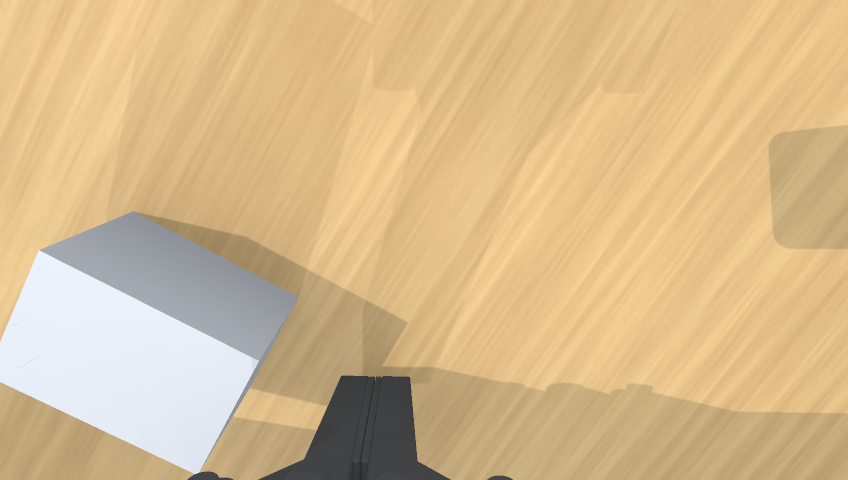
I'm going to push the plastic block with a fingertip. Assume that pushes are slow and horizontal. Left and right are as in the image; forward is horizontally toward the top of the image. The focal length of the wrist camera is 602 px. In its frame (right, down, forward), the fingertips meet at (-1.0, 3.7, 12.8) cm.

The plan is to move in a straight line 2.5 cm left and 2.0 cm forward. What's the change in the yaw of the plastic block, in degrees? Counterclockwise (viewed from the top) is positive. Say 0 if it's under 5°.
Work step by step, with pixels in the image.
The push goes from (375, 412) to (254, 325).
In the image, it goes mostly left.
The center of mass is at (162, 331). Projected to the push's height, it's at (180, 314).
The push's line passes above the center of mass.
Pushing left, above the center of mass, turns it counterclockwise.
Answer: 21
